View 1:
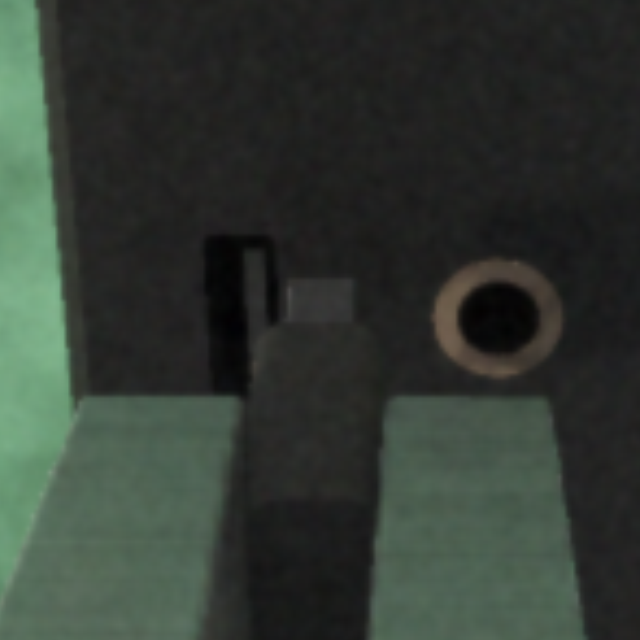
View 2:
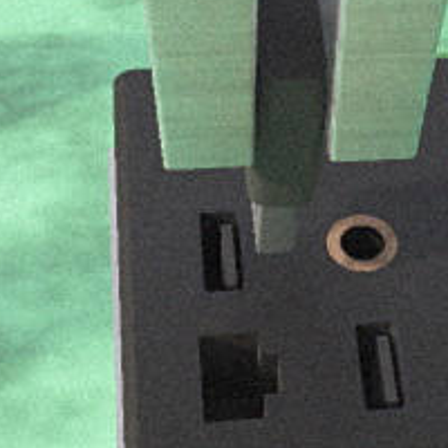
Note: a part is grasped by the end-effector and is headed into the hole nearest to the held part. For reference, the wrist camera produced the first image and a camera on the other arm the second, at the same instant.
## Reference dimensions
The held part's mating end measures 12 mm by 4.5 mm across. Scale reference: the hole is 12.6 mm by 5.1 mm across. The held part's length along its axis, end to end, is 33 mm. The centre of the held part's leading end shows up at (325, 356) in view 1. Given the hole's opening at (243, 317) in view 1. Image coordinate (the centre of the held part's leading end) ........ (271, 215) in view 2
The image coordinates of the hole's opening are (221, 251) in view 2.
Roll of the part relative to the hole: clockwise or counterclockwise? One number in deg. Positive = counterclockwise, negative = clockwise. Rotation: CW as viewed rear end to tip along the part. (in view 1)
0.0
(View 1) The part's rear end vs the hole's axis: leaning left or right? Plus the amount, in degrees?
Right, 2.1°
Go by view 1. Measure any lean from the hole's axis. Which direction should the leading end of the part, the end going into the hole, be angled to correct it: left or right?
right
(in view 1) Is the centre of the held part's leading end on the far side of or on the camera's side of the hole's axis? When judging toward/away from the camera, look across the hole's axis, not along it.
Camera's side
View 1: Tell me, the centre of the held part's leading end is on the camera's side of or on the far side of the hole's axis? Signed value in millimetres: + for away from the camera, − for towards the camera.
-1.3
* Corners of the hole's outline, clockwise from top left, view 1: (202, 235), (275, 235), (282, 397), (211, 396)
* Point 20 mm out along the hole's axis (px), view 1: (216, 454)
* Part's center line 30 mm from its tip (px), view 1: (315, 590)
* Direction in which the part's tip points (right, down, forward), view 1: [-0.05, -0.50, 0.87]
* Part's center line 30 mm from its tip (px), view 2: (286, 46)
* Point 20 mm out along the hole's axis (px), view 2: (220, 148)
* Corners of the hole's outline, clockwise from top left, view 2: (198, 213), (238, 211), (245, 290), (204, 292)
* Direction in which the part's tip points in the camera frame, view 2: [-0.17, 0.62, 0.76]
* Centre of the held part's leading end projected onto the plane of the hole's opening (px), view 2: (270, 246)
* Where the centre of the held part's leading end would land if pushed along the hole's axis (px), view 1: (330, 314)
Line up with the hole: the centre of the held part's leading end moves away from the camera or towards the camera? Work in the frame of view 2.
Towards
